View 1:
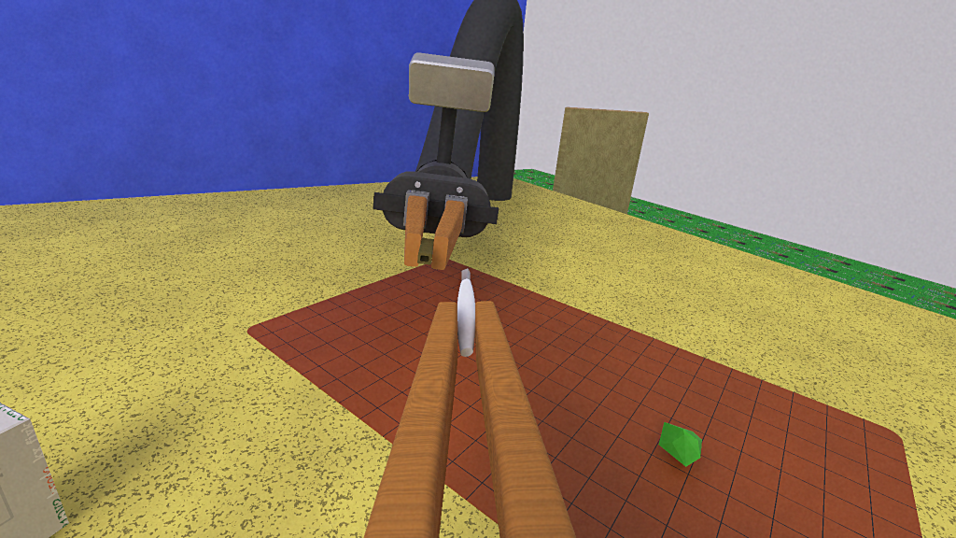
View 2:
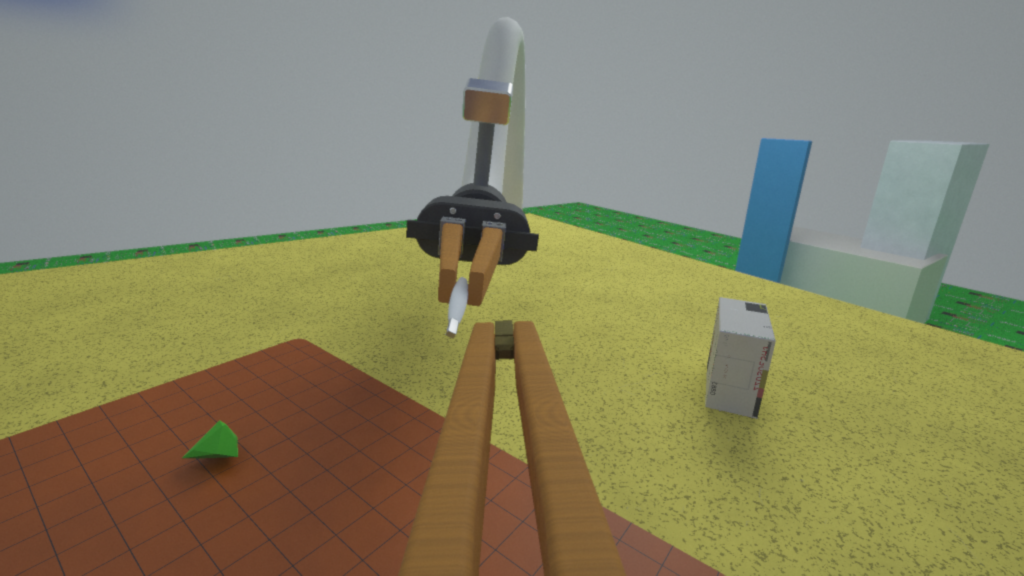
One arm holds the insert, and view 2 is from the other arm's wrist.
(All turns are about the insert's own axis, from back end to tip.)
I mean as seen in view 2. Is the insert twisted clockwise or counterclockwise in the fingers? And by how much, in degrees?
23° clockwise

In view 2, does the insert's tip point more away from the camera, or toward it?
toward

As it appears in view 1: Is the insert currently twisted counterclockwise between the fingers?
yes
